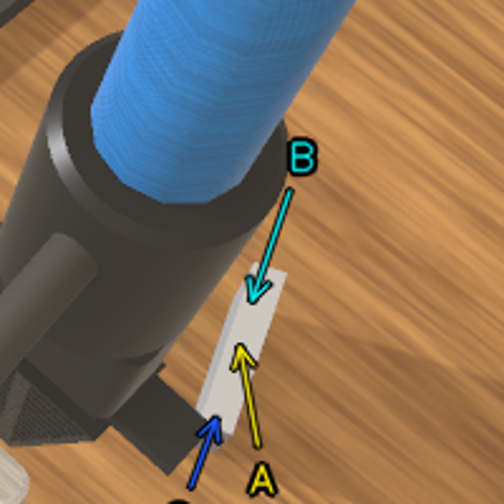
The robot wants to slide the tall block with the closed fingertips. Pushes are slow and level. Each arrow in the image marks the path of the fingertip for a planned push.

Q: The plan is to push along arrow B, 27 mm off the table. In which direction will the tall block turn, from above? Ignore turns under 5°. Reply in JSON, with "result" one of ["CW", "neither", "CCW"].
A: {"result": "neither"}
